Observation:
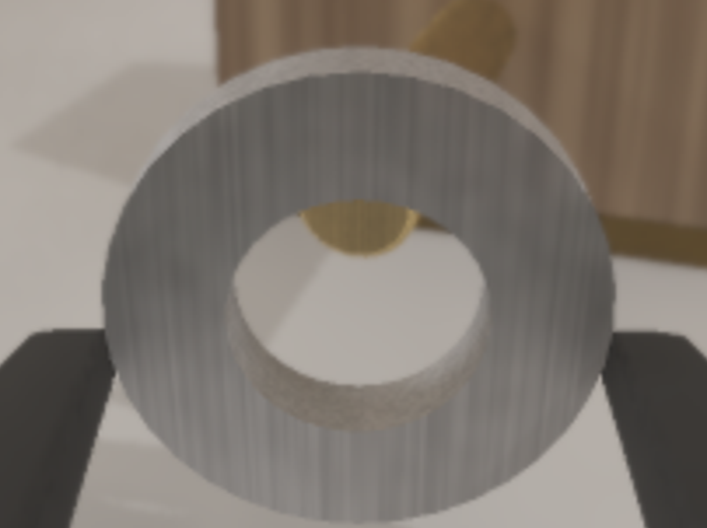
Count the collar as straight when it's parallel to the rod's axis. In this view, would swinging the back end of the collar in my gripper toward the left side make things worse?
No
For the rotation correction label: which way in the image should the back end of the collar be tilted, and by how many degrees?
Left, 15°
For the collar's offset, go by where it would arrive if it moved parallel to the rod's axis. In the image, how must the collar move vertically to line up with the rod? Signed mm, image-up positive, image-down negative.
+0.7 mm
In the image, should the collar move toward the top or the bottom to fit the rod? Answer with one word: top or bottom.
top
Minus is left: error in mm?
3.6 mm
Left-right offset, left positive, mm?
-3.6 mm
